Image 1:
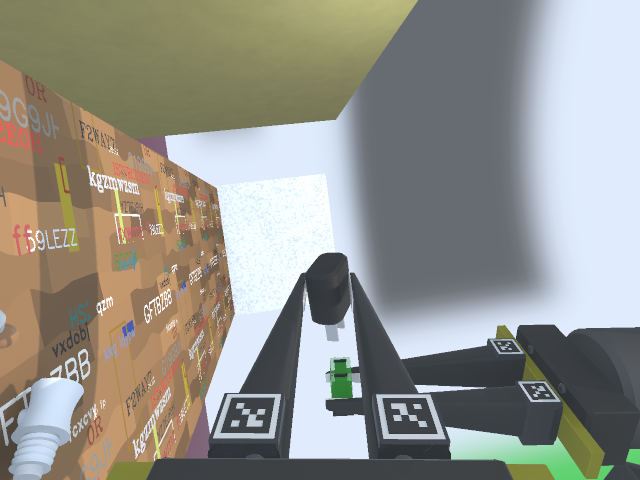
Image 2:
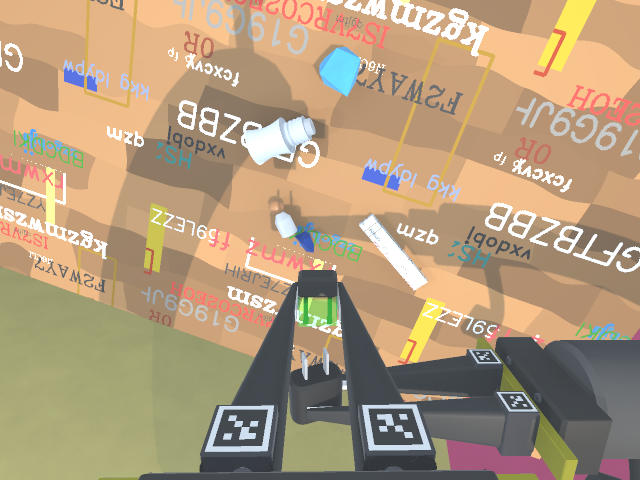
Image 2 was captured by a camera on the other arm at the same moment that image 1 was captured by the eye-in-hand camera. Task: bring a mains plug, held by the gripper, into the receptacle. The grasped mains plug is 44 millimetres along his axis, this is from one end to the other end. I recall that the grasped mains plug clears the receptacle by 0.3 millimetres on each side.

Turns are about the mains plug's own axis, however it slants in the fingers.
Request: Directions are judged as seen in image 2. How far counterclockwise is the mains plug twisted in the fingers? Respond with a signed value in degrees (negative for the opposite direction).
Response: 17.8

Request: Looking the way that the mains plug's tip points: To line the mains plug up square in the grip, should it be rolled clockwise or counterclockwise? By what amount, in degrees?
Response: Counterclockwise, 17.8 deg

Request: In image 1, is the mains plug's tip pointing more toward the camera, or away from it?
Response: Away

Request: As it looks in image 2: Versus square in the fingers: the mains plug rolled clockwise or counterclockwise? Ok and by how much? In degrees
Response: Counterclockwise, 17.8 deg

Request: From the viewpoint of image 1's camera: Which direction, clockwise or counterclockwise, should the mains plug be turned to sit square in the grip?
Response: Counterclockwise

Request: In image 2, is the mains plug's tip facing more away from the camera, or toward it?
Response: Toward
